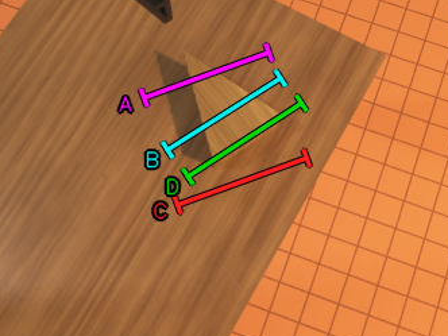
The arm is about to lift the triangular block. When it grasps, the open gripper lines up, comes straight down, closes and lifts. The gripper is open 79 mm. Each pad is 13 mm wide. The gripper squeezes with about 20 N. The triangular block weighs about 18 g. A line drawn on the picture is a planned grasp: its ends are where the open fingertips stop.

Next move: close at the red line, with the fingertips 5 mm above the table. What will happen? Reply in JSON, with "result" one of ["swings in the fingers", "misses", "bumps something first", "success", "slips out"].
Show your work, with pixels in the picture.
Open fingertips: [177, 204] and [306, 158]
Way in: clear.
Between the pads: nothing. They close 8 mm to the side of it.
Answer: {"result": "misses"}
